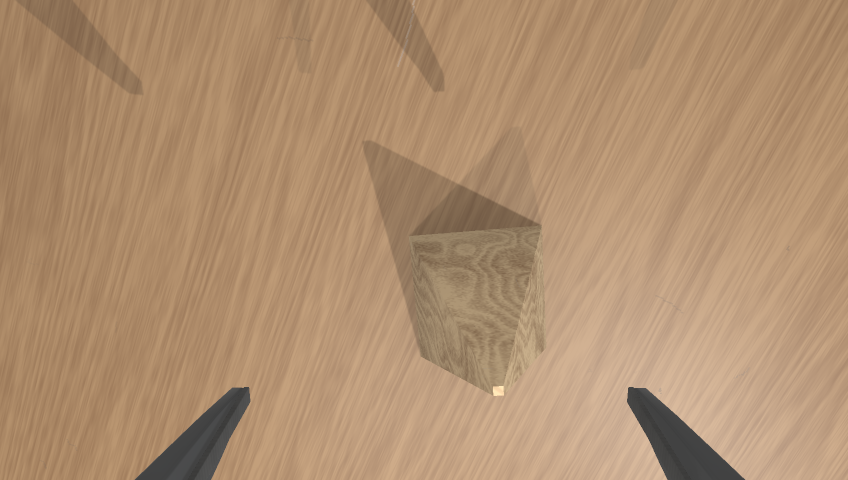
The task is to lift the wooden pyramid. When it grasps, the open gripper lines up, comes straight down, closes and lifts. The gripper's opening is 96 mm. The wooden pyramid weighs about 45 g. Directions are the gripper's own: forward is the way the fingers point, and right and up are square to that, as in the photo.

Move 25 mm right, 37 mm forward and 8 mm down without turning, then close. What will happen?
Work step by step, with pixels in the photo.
Open fingertips: (363, 356) and (667, 355)
Their height above the table: 56 mm
Way in: clear.
The fingers overlap it by 22 mm from their tips.
Width at the pads: 16 mm
Once gripped, the pads press on it about 20° from head-on.
Weight: about 45 g
Center of mass: (483, 312), 0 mm horizontally from the middle of where it's gripped
The pads can hold that.
Answer: It's held firmly, and lifts cleanly.

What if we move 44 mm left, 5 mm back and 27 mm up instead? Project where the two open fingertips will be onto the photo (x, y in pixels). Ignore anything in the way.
(49, 303) and (453, 302)

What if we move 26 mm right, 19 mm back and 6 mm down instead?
(340, 460) and (765, 461)

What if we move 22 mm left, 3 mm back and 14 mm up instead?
(152, 349) and (543, 349)

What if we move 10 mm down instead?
(254, 427) and (625, 428)
